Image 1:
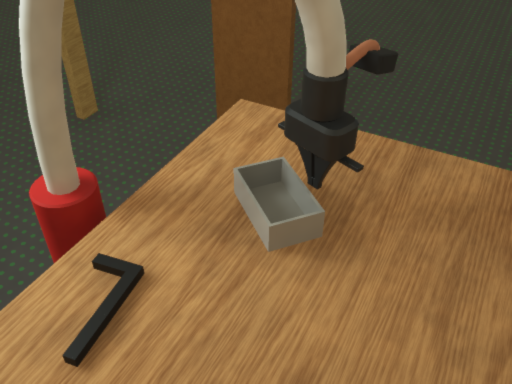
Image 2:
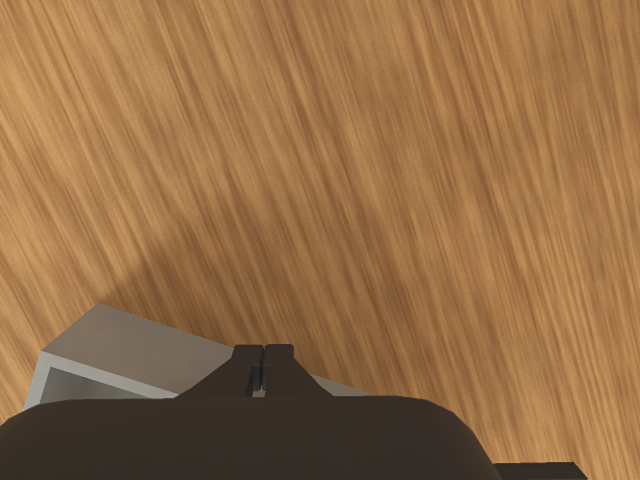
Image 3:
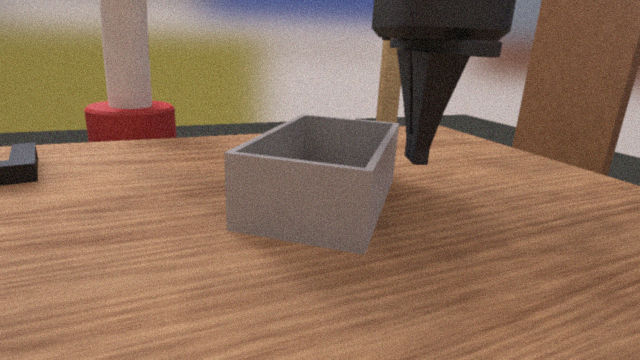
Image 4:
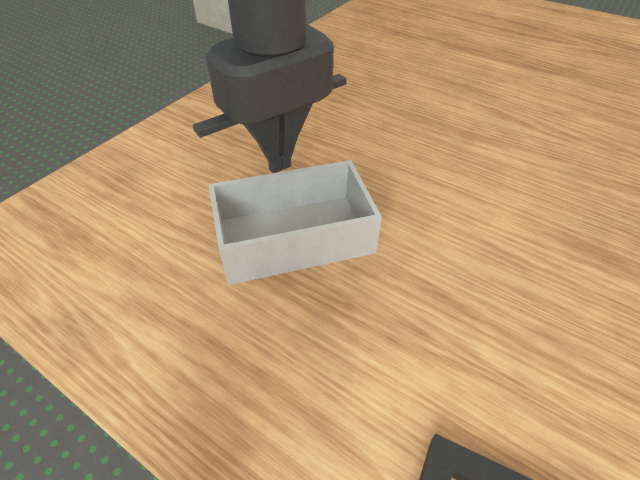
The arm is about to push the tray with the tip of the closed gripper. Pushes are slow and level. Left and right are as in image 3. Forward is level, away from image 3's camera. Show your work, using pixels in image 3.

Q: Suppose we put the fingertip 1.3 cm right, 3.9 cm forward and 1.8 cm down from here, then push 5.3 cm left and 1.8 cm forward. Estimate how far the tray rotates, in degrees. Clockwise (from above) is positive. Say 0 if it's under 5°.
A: Center of mass: (326, 176)
Path: (418, 170) to (340, 160)
Looking along the push, its line passes 4.2 cm right of the center of mass.
Pushing on the right turns it counterclockwise.
Answer: -29
